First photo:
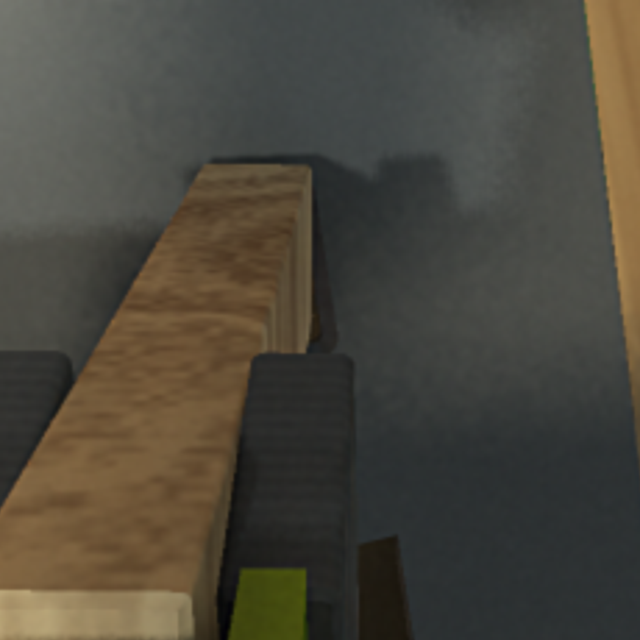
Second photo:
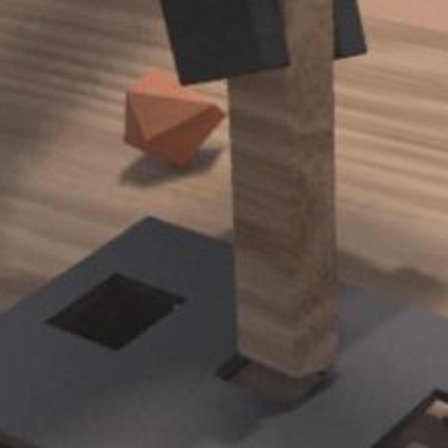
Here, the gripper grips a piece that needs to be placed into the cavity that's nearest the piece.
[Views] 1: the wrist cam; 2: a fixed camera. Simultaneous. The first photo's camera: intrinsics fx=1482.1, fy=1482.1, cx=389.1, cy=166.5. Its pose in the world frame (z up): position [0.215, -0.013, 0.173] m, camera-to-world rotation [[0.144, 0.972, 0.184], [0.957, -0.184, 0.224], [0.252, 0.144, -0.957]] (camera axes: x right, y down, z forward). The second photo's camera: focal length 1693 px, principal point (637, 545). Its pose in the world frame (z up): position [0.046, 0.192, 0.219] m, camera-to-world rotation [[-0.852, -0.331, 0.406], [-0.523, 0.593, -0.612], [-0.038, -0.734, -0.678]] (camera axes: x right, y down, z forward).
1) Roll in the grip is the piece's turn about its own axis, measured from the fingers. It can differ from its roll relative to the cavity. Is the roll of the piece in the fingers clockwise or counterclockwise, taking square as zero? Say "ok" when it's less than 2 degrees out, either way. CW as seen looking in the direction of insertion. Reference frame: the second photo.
ok

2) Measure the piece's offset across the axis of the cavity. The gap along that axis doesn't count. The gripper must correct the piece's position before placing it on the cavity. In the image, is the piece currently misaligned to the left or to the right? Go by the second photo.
To the right

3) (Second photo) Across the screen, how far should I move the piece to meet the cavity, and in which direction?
3.1 mm to the left

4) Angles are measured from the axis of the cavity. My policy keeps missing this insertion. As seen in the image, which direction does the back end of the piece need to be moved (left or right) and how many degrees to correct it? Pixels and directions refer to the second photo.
Left, 10 degrees

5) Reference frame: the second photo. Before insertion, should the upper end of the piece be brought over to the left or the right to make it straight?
left

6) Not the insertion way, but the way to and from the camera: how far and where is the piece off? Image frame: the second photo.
3.4 mm too close to the camera

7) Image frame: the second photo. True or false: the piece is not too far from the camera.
True

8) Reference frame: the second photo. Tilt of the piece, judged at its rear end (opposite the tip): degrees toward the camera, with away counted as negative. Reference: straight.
-13°

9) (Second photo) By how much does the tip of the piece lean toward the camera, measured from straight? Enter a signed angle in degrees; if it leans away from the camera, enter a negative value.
13°

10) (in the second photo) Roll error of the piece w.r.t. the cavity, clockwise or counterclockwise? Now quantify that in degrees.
8 degrees clockwise

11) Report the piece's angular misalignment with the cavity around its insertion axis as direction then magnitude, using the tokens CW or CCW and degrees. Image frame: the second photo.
CW 8

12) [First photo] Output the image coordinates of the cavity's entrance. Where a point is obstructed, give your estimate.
(259, 277)

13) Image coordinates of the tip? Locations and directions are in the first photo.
(258, 242)

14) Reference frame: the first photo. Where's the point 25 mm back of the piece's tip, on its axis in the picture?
(229, 324)

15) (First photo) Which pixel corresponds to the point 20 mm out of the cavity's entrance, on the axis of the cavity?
(296, 324)

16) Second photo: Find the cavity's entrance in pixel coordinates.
(273, 370)

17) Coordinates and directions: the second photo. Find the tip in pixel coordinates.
(288, 361)

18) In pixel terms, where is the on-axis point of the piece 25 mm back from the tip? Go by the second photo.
(284, 236)

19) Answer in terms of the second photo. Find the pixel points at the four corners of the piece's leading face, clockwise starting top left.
(242, 355), (282, 343), (334, 366), (295, 379)

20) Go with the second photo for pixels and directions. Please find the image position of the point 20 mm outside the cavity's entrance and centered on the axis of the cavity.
(253, 284)

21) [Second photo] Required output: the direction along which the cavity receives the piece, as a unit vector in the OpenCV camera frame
[0.04, 0.73, 0.68]

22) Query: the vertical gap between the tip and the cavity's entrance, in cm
0.38

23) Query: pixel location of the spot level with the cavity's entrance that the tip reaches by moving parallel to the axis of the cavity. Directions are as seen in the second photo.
(291, 376)

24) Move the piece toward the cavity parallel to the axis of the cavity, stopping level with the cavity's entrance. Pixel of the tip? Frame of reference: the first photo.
(252, 235)

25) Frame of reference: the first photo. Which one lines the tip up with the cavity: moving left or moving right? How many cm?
0.07 cm right

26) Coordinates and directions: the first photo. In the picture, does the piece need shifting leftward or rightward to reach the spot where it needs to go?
It needs shifting rightward.

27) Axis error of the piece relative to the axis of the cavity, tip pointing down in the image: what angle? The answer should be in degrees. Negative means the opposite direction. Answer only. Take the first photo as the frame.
-5
